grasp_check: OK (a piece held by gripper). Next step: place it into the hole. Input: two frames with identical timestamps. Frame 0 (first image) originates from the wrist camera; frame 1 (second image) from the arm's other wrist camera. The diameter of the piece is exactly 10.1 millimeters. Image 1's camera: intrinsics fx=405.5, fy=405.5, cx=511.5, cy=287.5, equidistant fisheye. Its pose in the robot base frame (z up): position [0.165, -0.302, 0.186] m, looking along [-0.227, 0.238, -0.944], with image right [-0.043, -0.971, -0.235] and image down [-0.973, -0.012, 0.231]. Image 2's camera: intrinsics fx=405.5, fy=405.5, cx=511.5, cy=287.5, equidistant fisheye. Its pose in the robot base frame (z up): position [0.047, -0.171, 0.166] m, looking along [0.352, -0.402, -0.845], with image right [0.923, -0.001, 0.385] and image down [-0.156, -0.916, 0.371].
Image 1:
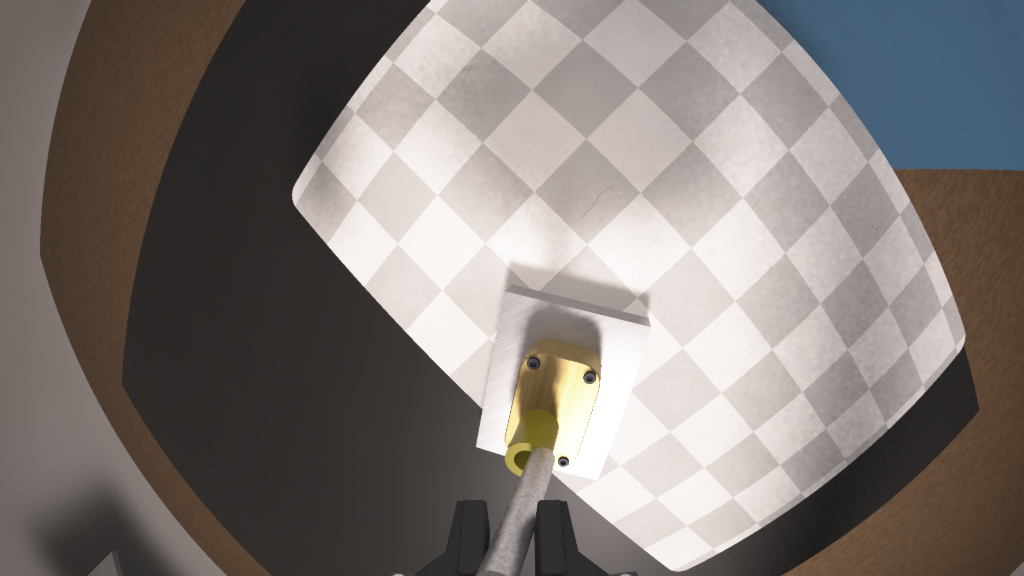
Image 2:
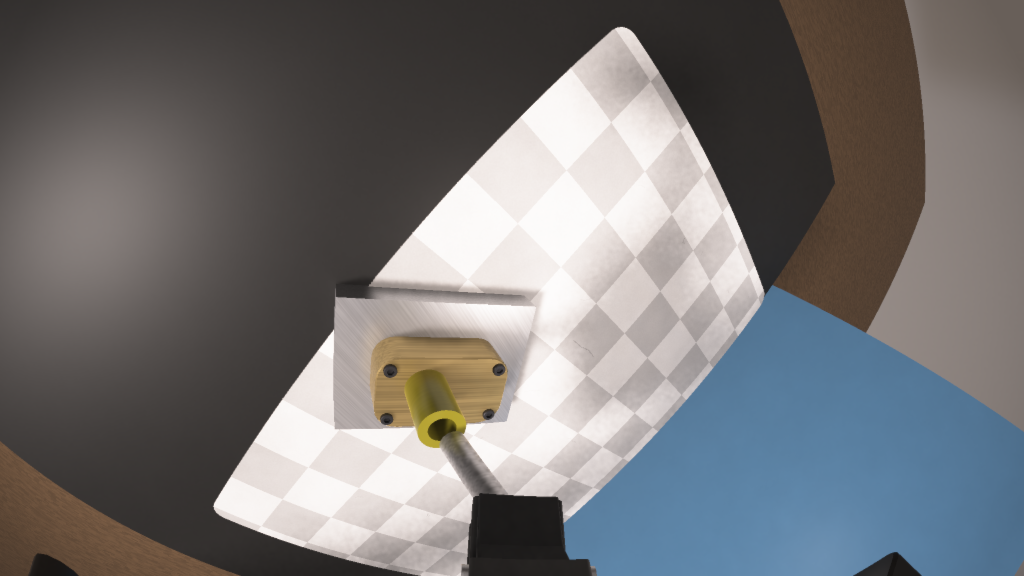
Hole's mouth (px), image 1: (527, 461)
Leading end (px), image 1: (542, 458)
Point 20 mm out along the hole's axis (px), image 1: (515, 493)
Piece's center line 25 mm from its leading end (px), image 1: (530, 492)
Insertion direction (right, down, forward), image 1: [0.23, -0.23, 0.94]
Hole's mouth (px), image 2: (442, 429)
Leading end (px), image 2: (452, 441)
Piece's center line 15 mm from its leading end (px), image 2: (470, 468)
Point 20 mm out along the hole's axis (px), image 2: (458, 469)
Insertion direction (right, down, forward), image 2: [-0.39, -0.37, 0.85]
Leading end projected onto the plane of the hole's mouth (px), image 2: (451, 440)
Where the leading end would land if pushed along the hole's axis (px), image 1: (542, 457)

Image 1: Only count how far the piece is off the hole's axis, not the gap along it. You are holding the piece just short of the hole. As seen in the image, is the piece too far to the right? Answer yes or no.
Yes

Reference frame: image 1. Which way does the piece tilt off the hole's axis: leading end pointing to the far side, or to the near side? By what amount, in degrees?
8.8° to the far side

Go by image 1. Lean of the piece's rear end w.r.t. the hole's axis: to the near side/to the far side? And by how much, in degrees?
8.8° to the near side

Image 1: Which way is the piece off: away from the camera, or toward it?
toward

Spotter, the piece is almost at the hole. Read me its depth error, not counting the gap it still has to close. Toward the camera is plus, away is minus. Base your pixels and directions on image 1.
+4.3 mm

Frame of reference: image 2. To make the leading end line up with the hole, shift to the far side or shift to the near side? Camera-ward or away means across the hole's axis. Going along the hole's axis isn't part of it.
Near side

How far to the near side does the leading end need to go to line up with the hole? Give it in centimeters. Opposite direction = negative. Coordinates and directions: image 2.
0.67
